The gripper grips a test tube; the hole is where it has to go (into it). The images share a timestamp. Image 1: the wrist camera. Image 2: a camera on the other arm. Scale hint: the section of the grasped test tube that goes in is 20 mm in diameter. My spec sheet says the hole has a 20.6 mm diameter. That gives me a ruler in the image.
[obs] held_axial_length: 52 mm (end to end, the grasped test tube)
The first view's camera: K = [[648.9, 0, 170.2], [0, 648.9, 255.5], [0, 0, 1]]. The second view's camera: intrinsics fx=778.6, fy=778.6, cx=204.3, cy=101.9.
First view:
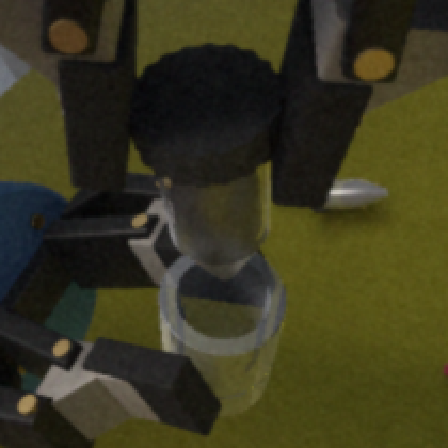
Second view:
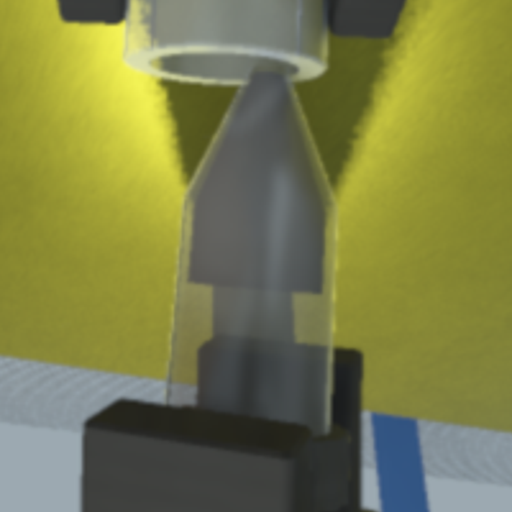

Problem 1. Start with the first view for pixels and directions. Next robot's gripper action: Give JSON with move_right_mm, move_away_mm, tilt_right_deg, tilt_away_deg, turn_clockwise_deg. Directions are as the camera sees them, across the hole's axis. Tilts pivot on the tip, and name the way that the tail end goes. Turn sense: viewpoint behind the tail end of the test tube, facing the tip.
{"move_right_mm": 0.0, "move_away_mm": -6.3, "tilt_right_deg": 6, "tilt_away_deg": 0, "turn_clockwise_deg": 0}
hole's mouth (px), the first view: (223, 296)
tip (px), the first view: (225, 270)
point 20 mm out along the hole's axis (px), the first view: (227, 244)
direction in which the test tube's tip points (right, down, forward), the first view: [0.13, 0.54, 0.83]
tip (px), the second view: (268, 70)
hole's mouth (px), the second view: (224, 67)
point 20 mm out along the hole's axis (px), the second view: (217, 214)
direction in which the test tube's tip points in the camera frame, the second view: [0.08, -0.97, 0.24]
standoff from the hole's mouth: 0.4 mm
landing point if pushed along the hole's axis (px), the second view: (269, 67)
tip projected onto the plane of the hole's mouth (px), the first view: (225, 271)
